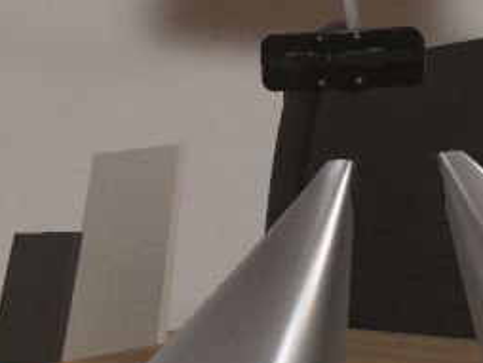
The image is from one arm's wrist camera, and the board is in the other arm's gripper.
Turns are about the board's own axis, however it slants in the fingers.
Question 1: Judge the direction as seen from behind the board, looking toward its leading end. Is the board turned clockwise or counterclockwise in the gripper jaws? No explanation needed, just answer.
counterclockwise
